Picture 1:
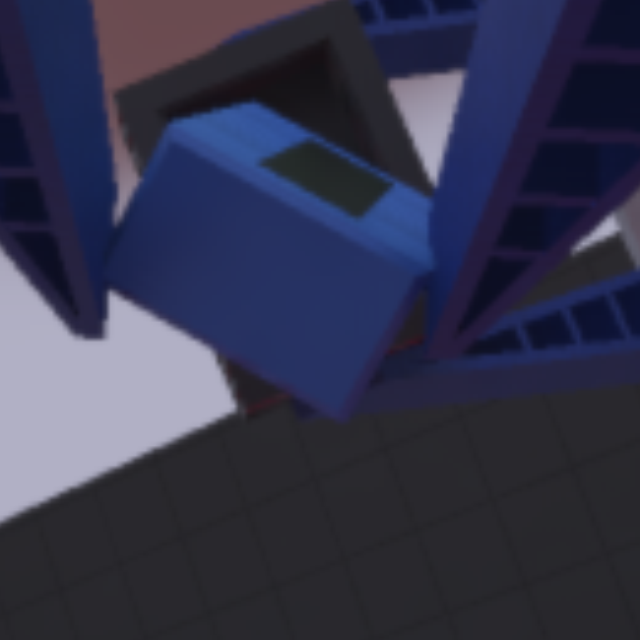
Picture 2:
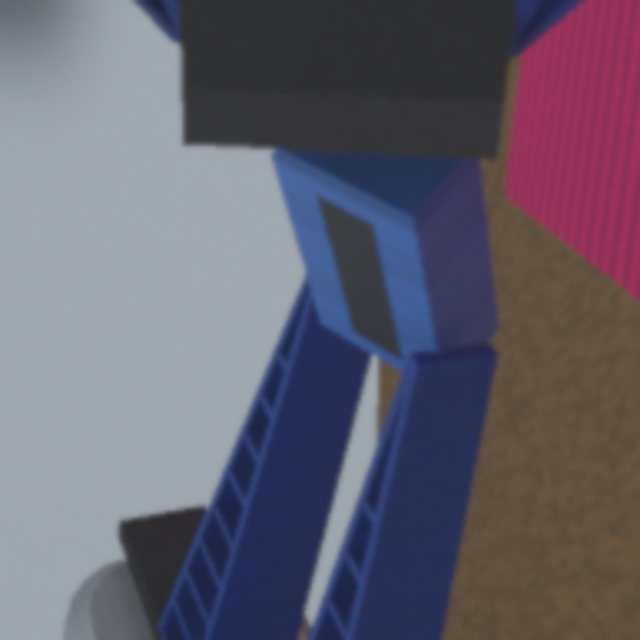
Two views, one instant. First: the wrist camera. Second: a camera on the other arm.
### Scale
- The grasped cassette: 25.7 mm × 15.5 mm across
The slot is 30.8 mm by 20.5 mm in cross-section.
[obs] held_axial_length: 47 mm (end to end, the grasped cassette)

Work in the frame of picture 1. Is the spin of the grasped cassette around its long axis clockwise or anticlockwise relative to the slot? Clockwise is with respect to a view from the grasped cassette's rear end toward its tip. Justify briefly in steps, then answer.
Across its tip, its midline runs from [229, 167] to [417, 272]
Matched to the slot, that would run from [280, 120] to [365, 318]
So it's rolled about 37° anticlockwise
=> Anticlockwise
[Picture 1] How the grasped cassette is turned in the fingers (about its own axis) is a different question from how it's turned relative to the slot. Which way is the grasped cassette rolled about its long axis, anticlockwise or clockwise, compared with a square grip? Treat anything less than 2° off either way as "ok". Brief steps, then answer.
Across its tip, its midline runs from [229, 167] to [417, 272]
Square in the fingers, that would run from [217, 212] to [431, 227]
So it's rolled about 25° clockwise
=> Clockwise
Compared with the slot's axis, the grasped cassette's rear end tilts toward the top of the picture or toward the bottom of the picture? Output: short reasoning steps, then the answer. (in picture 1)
Tip at [323, 219]
30 mm back along its center line: [284, 252]
If it were straight, that would be at [340, 162]
The difference has a component of 86.4 px toward the bottom of the picture
At about 10.51 px/mm, that's 86.4 / 10.51 = 8.2 mm
Its rear end leans asin(8.2 / 30) = 16° that way, so its tip points toward the top of the picture
=> Down
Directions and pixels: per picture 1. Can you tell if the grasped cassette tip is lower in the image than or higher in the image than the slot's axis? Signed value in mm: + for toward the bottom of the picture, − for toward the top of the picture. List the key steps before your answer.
Tip at [323, 219], slot at [297, 199]
Gap along the axis ≈ 8.9 mm
Pushed straight in, it lands at [318, 233]
Its miss has a component of 34.9 px toward the bottom of the picture
Scale that way ≈ 8.58 px/mm
Offset = 34.9 / 8.58 = 4.1 mm
=> 4.1
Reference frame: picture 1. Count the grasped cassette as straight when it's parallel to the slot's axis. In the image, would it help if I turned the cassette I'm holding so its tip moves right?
No
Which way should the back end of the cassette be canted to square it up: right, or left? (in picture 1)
It should be canted right.
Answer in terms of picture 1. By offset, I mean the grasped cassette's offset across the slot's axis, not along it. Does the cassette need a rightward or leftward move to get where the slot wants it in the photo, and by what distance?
Leftward, 2.5 mm
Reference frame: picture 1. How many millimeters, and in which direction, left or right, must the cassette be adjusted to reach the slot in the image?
2.5 mm, left
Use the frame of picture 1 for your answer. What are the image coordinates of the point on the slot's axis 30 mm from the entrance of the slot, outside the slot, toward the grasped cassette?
[309, 141]
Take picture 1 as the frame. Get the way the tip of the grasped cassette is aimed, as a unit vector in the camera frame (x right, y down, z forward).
[0.22, -0.19, 0.96]
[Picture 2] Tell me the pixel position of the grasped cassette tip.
[371, 149]
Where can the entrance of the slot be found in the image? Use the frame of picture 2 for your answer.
[341, 91]
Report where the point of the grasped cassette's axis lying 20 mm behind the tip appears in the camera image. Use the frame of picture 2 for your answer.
[389, 233]
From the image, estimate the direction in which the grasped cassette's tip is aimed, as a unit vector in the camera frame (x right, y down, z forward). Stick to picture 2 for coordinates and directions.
[-0.19, -0.68, -0.71]
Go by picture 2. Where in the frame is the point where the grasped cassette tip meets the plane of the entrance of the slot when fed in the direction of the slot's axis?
[375, 96]
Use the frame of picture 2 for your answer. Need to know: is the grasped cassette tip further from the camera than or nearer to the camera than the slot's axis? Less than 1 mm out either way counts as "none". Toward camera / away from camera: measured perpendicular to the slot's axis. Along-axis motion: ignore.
none
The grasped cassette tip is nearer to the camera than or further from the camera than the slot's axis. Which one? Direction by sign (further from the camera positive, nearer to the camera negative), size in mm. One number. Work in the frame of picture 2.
-0.6
